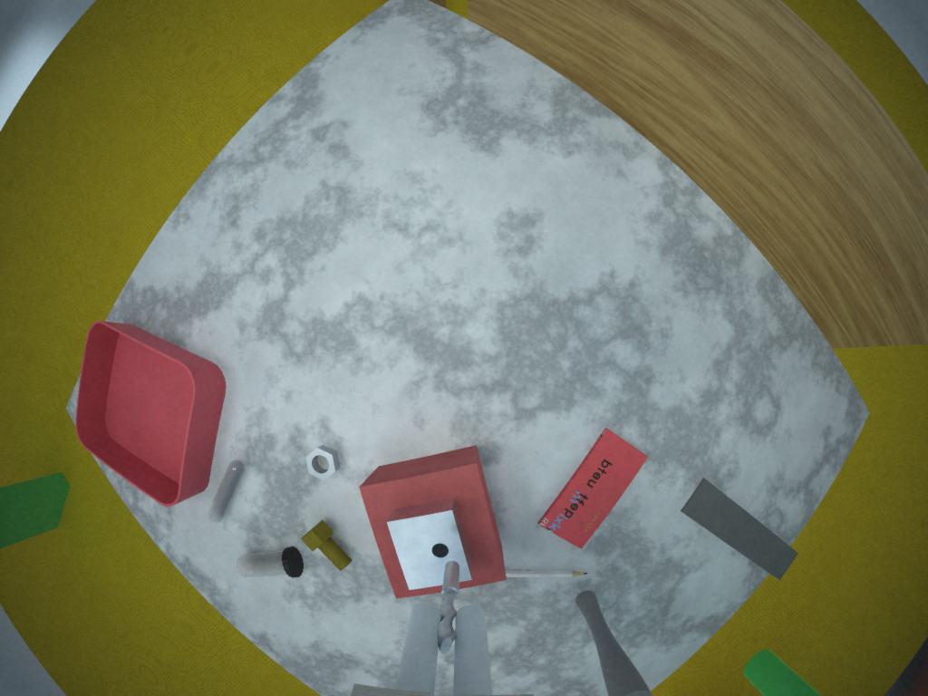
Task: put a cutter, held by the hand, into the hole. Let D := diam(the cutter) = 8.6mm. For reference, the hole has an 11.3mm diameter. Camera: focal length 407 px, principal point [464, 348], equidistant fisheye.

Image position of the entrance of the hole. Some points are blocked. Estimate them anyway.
[440, 550]
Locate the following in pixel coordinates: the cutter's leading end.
[452, 566]
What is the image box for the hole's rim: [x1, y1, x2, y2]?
[431, 543, 448, 557]
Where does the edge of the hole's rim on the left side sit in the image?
[431, 549]
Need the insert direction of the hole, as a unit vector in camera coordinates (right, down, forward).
[0.03, 0.03, 1.00]
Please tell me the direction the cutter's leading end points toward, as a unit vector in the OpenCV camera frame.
[0.00, 0.18, 0.98]
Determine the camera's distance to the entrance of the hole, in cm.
28.2 cm
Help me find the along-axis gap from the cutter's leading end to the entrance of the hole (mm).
29.5 mm
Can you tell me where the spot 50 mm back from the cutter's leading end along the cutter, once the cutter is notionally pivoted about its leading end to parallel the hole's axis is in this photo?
[446, 613]
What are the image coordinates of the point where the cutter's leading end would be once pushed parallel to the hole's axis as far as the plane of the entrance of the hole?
[454, 546]
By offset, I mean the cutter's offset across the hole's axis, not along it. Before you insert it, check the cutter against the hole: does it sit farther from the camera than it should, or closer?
Closer
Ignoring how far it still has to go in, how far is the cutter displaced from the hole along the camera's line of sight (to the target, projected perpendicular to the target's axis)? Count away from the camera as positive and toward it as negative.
-5.2 mm
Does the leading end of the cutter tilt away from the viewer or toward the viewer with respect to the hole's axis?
away
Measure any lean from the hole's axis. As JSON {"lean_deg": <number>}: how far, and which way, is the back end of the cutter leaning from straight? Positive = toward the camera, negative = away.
{"lean_deg": 9}
